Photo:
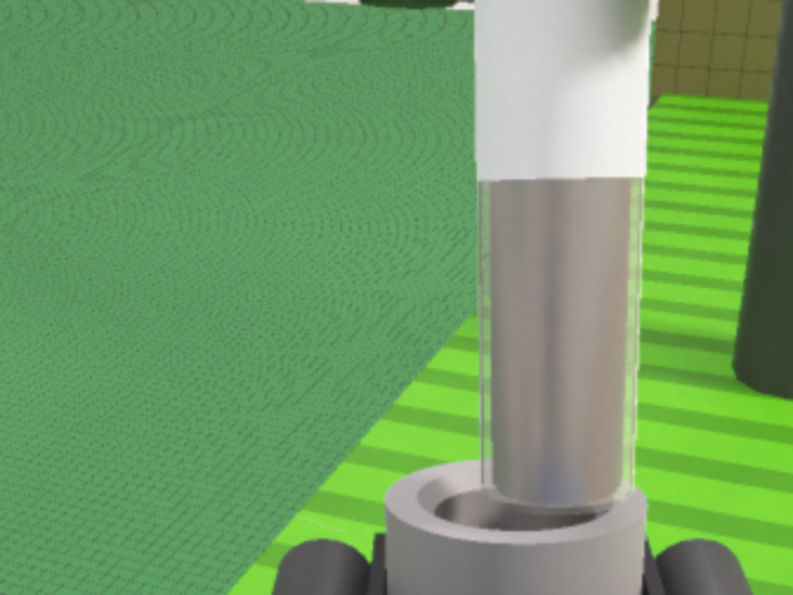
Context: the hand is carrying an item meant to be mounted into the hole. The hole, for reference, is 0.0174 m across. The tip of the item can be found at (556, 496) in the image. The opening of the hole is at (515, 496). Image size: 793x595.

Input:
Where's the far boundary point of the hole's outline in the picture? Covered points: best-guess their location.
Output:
(517, 472)
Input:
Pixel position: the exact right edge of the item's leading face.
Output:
(625, 496)
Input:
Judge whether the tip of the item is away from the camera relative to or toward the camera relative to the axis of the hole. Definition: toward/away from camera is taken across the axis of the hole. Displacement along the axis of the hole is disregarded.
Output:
toward
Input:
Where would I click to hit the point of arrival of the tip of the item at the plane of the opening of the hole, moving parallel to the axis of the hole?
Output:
(555, 510)
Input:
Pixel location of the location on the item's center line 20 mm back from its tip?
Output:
(558, 295)
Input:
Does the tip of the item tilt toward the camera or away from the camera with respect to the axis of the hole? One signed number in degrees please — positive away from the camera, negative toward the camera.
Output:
-4.1
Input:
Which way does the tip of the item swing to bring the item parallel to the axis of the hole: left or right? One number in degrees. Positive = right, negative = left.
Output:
-1.5
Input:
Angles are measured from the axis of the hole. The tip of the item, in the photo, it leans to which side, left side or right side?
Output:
right
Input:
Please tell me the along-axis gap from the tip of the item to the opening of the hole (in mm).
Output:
1.5
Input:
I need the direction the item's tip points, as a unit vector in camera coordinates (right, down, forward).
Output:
[0.02, 0.95, 0.31]
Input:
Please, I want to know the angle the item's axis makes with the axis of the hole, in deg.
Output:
4.3
